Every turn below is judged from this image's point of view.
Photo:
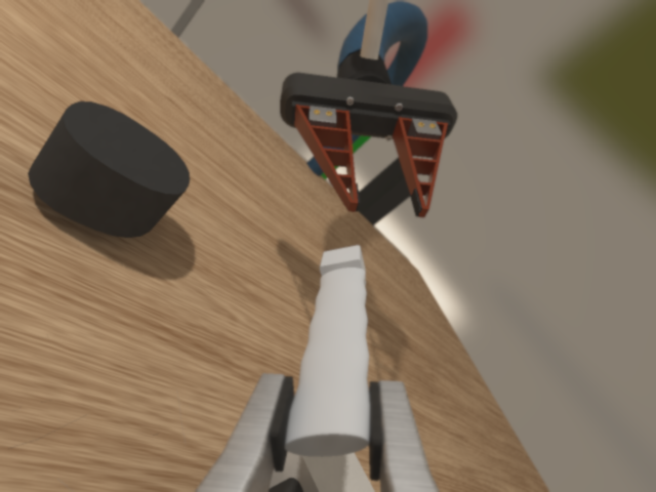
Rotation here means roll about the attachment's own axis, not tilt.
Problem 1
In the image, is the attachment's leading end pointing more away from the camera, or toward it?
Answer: Away
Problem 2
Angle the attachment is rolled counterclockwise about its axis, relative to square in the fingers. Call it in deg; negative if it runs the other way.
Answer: 13
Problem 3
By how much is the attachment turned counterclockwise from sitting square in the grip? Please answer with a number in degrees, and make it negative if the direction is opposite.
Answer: 13
